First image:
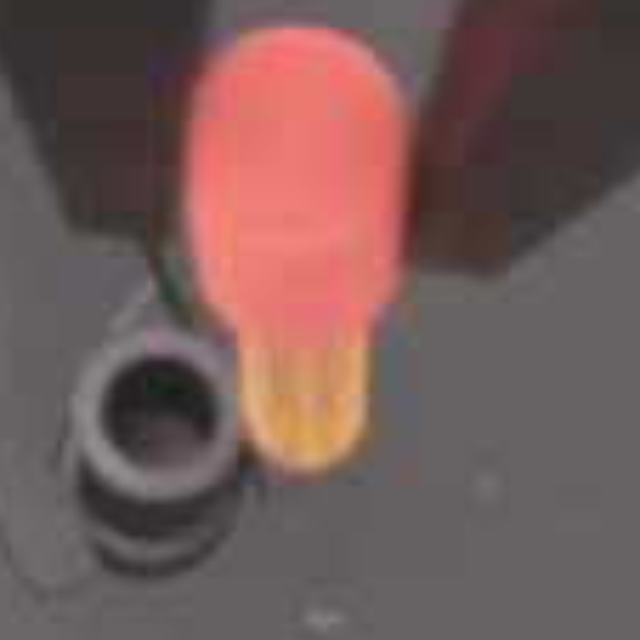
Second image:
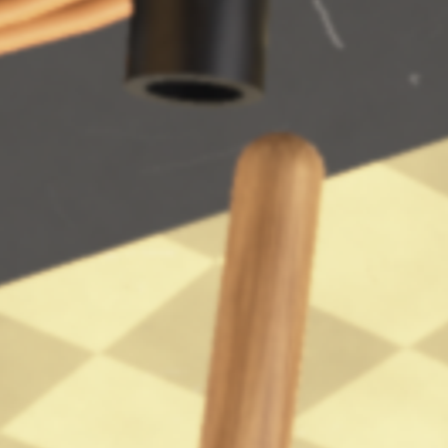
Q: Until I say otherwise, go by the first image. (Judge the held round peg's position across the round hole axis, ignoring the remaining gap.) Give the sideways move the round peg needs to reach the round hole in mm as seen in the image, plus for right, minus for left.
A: -10.7 mm

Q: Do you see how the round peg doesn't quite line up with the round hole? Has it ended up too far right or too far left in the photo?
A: It's ended up too far right.

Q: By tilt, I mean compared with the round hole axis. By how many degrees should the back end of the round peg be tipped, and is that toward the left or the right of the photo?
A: 5°, toward the right.

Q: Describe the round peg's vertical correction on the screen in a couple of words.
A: Move it up

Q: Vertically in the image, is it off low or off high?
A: Low
